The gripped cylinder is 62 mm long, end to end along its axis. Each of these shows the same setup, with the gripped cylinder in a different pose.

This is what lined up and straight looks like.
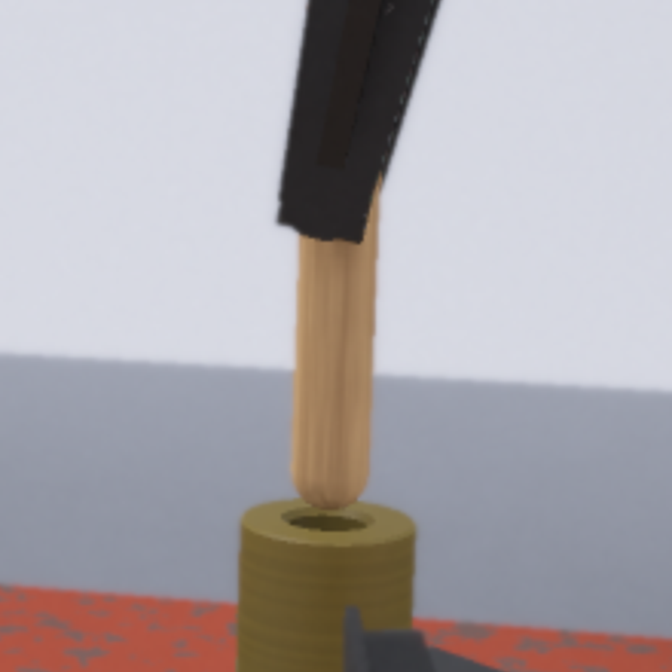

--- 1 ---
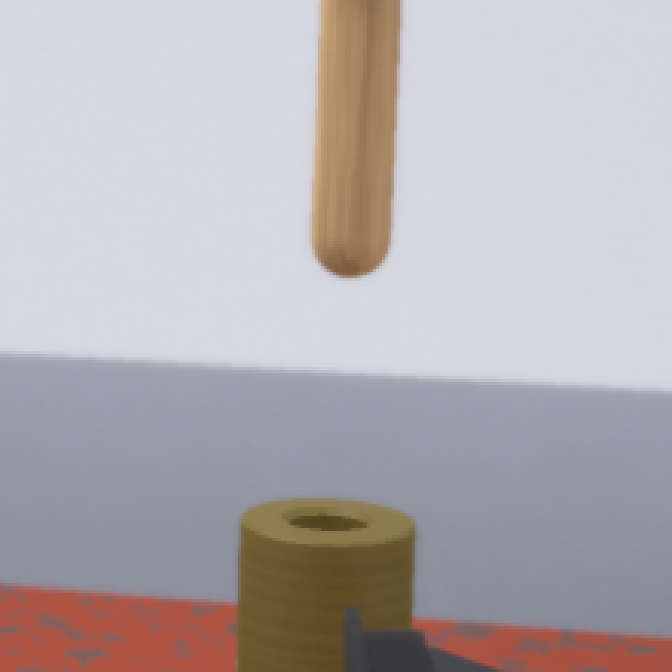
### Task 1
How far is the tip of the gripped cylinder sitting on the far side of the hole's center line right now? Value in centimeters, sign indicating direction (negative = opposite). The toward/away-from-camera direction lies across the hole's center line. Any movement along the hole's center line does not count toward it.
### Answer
-0.39

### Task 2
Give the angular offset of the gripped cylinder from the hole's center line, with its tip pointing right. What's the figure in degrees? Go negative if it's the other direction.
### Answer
-0.4

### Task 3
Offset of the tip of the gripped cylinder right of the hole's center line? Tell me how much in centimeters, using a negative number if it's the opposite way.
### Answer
0.13

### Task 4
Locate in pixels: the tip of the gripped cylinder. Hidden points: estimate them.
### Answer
(348, 277)

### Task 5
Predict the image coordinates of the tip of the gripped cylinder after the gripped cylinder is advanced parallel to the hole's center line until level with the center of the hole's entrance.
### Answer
(339, 528)

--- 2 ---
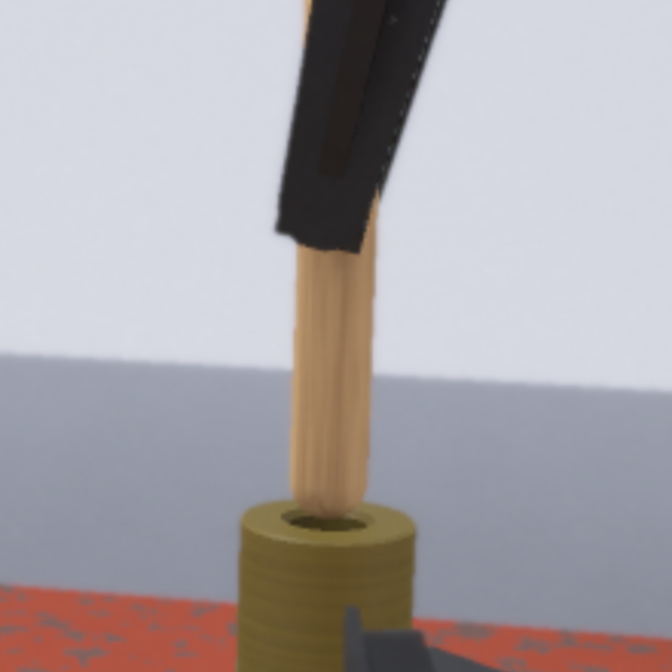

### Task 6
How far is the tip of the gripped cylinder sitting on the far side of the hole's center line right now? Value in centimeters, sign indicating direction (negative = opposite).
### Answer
0.00

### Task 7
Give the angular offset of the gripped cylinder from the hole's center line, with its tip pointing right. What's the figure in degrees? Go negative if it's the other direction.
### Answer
0.1

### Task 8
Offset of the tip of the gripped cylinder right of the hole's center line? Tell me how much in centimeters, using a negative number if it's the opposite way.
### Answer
-0.01

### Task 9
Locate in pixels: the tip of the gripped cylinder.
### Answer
(327, 517)

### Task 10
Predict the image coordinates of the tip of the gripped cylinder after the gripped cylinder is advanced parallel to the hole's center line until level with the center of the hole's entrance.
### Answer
(327, 518)

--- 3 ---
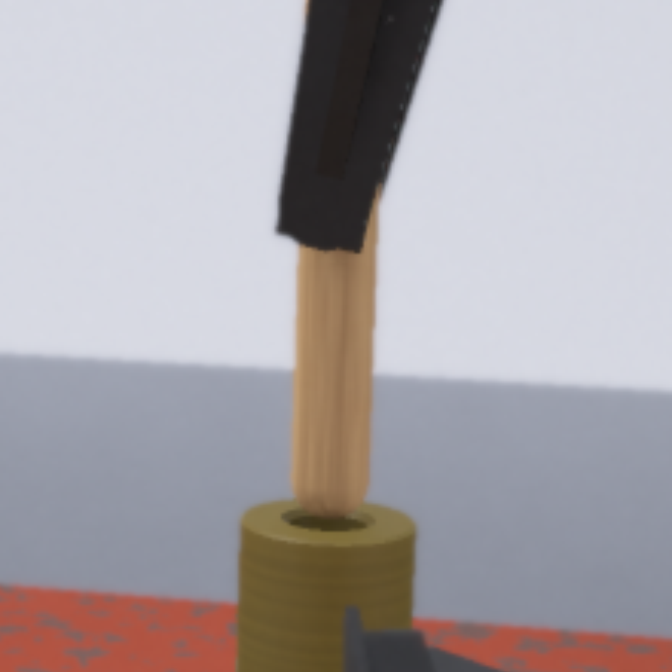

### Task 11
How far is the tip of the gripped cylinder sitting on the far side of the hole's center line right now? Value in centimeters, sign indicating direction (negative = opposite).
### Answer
0.00

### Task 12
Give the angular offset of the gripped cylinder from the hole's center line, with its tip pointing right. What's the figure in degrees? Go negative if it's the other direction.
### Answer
0.2

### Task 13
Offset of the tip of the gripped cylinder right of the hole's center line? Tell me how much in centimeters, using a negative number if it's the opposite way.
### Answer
0.01

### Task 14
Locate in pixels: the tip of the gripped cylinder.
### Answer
(328, 517)

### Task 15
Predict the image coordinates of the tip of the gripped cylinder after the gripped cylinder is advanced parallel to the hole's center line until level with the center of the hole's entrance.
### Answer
(328, 518)
